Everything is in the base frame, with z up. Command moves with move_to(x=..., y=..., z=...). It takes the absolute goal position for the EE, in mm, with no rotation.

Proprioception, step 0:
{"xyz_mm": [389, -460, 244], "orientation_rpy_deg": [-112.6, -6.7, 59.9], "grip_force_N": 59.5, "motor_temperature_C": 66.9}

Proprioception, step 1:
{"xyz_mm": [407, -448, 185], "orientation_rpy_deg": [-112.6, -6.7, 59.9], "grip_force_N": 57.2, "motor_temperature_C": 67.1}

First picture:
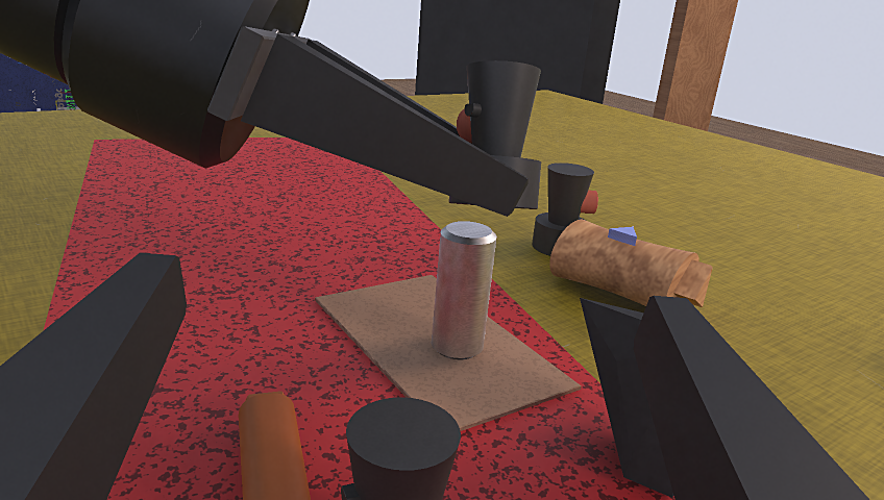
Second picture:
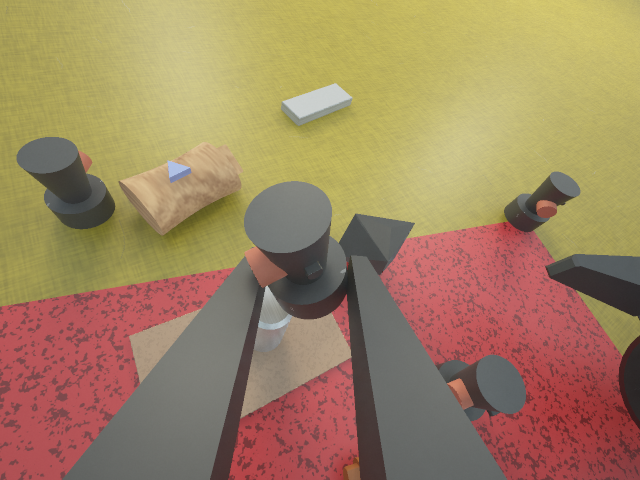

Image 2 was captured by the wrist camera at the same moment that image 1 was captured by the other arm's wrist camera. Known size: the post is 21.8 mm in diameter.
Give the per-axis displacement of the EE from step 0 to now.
[18, 12, -59]
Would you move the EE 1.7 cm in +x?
move_to(x=424, y=-448, z=185)
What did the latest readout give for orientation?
[-112.6, -6.7, 59.9]
